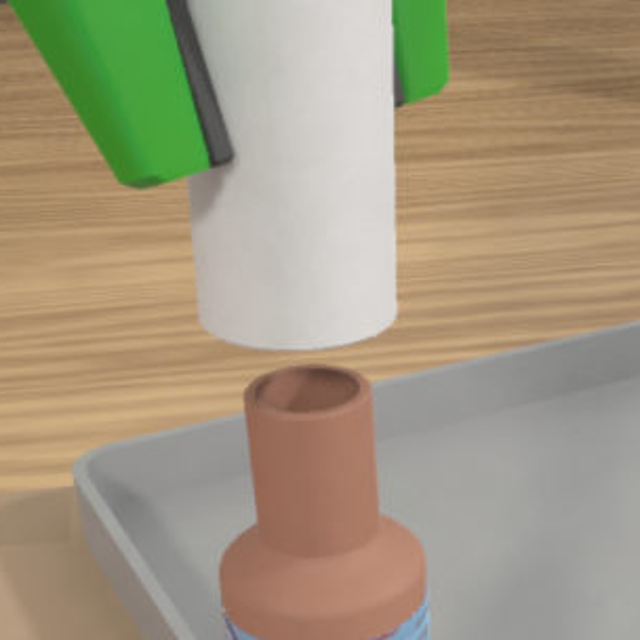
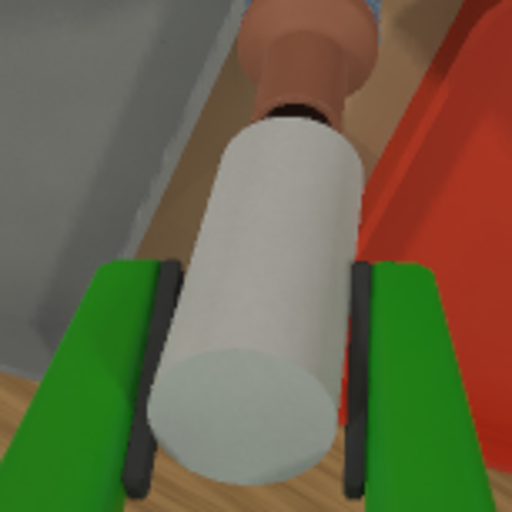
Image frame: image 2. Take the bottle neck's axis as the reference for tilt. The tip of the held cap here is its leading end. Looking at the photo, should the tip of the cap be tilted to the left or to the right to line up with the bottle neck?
To the left.

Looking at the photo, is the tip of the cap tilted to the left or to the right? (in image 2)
To the right.
